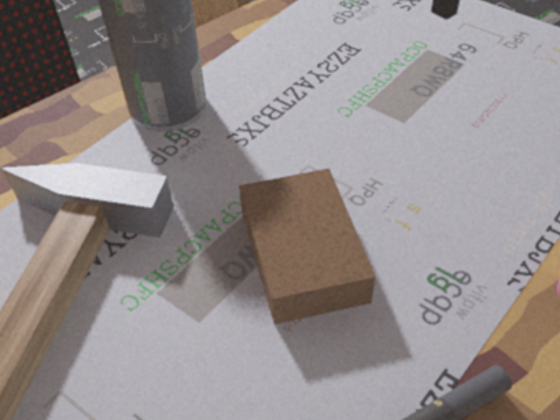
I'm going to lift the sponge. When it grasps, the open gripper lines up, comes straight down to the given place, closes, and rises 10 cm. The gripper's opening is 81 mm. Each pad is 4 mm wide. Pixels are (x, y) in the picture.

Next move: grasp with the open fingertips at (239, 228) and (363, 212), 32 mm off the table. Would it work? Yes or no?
No
